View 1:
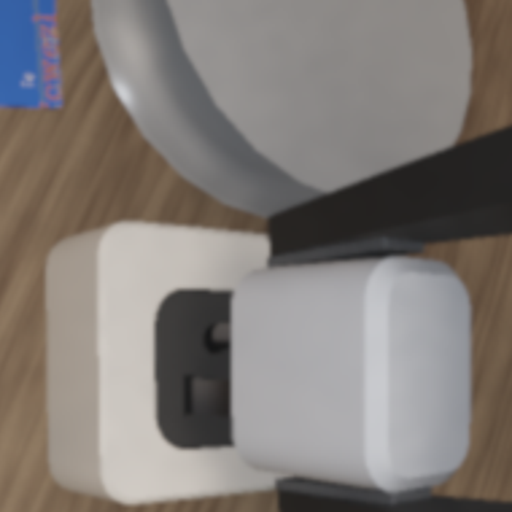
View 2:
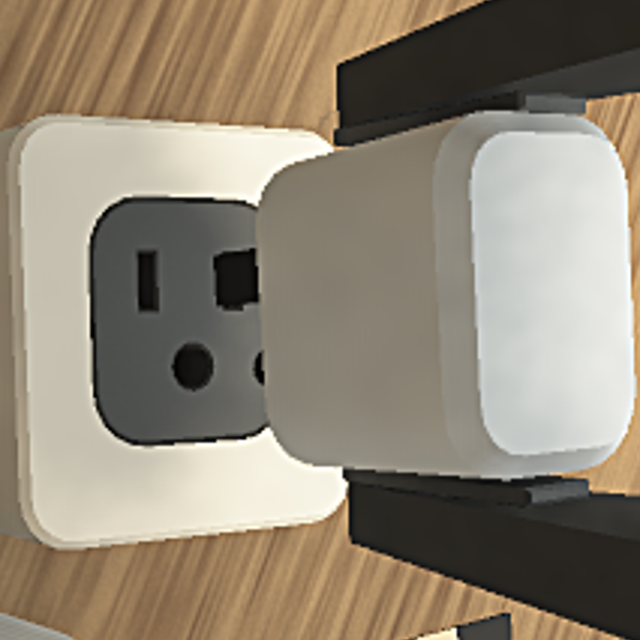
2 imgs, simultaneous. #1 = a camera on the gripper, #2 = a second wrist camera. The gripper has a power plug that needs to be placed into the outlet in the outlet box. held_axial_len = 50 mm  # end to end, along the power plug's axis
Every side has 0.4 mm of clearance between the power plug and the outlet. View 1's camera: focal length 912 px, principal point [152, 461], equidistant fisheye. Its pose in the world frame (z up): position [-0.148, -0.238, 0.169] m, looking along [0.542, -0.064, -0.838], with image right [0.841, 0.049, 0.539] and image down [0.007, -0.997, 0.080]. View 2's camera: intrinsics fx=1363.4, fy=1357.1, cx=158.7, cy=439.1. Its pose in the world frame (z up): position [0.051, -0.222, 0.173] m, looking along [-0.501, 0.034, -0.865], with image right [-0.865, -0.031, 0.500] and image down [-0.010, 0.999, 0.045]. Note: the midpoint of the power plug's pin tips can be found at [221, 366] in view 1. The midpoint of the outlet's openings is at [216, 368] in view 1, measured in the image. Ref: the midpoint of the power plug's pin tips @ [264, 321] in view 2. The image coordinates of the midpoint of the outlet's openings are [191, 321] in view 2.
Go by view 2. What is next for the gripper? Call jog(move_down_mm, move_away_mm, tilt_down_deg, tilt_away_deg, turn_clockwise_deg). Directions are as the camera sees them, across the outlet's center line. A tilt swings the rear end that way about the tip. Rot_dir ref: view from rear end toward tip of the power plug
jog(-0.5, -5.2, 1, 1, 1)
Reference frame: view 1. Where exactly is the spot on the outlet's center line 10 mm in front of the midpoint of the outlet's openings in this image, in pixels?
[247, 368]
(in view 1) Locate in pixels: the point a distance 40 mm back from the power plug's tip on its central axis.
[382, 372]
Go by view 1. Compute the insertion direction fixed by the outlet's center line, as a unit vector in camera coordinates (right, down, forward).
[-0.54, -0.08, 0.84]
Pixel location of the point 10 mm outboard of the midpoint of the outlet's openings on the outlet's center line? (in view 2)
[234, 318]
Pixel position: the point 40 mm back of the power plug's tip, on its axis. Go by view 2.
[483, 300]
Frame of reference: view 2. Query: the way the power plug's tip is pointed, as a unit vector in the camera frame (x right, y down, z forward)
[-0.48, -0.02, 0.88]
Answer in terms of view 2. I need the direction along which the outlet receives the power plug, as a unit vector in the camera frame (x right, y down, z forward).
[-0.50, -0.05, 0.86]
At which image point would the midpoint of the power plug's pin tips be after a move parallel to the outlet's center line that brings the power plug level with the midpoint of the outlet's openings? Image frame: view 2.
[226, 323]
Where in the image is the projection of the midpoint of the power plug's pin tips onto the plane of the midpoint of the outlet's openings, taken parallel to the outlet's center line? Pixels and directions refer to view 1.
[194, 367]
